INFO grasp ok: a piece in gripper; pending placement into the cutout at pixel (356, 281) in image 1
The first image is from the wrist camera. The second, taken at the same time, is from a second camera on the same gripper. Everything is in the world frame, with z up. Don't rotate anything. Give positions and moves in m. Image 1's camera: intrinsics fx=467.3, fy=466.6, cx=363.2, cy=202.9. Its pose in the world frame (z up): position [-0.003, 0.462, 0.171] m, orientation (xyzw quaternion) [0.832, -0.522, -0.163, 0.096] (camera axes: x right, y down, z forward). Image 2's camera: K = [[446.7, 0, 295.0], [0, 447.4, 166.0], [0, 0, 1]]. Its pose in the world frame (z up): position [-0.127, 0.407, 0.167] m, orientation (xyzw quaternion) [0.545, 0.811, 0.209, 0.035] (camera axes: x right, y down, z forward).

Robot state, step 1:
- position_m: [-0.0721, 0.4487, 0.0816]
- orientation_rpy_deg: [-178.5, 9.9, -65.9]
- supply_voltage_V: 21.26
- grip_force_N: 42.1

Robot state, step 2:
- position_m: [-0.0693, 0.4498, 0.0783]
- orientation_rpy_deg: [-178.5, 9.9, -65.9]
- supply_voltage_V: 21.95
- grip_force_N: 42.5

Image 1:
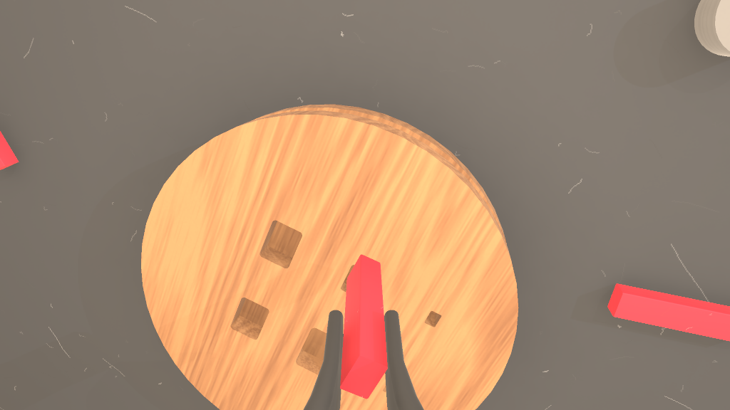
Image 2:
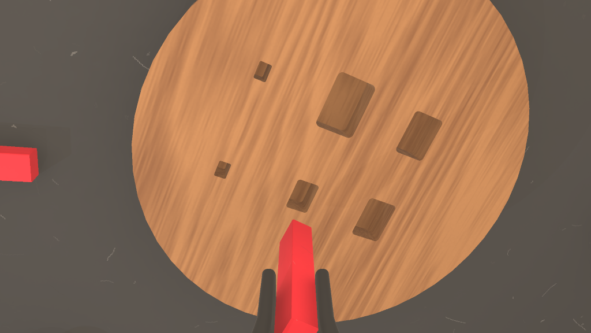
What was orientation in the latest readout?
[-178.5, 9.9, -65.9]
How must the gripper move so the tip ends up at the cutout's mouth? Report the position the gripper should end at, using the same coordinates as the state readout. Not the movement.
[-0.0787, 0.4497, 0.0696]
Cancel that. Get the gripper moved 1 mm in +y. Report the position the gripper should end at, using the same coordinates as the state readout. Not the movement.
[-0.0693, 0.4508, 0.0783]
